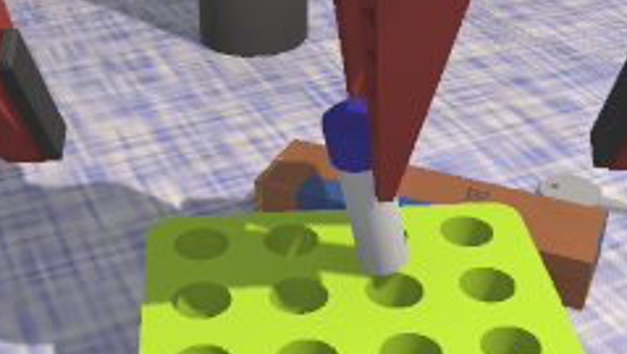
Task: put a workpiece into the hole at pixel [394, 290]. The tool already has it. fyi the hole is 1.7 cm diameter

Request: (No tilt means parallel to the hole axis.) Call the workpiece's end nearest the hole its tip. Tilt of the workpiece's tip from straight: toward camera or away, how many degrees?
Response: Away, 9°
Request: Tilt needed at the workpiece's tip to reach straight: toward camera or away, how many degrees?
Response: Toward, 9°
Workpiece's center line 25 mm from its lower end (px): [370, 196]
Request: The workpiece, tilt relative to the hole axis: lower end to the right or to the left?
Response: Right
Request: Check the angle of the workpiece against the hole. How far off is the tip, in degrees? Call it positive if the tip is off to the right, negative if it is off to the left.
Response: +11°
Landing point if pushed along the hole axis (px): [383, 265]
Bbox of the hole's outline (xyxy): [365, 272, 423, 308]
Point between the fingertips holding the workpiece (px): [373, 174]
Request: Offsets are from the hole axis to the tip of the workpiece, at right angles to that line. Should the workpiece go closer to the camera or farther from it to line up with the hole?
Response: Closer
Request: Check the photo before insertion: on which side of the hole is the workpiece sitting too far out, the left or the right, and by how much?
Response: The left, 3.6 mm
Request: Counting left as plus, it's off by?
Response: 3.6 mm
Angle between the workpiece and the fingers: 15 deg
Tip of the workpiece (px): [384, 260]
